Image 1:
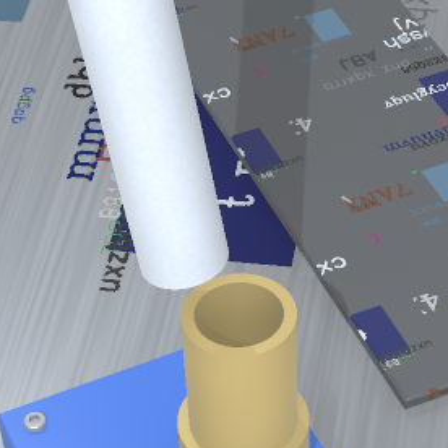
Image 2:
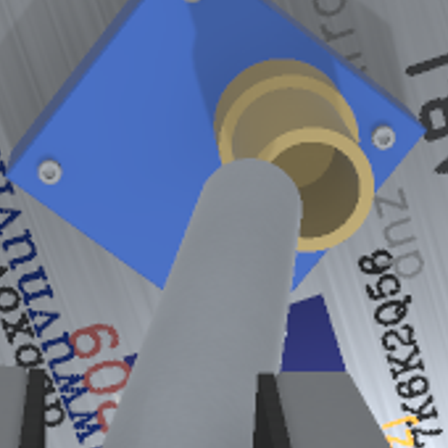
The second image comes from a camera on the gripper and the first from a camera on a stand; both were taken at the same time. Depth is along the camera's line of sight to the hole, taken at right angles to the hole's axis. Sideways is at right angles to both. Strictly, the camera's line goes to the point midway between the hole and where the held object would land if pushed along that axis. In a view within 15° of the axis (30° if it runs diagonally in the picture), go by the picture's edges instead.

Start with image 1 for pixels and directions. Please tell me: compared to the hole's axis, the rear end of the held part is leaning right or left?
Left
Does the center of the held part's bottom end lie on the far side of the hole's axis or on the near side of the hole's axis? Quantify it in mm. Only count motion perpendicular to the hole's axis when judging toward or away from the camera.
Far side, 4.7 mm
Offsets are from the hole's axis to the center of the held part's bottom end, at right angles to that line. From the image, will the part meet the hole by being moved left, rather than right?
No
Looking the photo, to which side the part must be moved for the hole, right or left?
Right
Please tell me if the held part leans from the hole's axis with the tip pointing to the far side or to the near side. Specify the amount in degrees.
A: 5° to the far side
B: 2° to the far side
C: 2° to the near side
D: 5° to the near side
D
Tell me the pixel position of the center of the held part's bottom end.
(184, 259)
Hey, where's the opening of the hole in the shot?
(238, 314)
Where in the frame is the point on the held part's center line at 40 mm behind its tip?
(129, 35)
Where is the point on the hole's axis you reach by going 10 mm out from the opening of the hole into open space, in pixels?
(236, 268)
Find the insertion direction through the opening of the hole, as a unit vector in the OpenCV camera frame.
[0.04, 0.62, 0.78]
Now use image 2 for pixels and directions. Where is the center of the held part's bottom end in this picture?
(250, 208)
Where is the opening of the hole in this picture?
(310, 190)
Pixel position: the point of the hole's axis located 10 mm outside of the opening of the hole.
(320, 212)
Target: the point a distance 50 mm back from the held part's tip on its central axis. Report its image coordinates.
(213, 348)
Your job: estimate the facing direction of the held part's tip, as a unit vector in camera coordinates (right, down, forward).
[0.15, -0.20, 0.97]
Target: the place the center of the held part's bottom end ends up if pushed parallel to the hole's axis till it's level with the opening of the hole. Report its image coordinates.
(245, 191)
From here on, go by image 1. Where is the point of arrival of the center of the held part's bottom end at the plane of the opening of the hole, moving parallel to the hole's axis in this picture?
(187, 296)
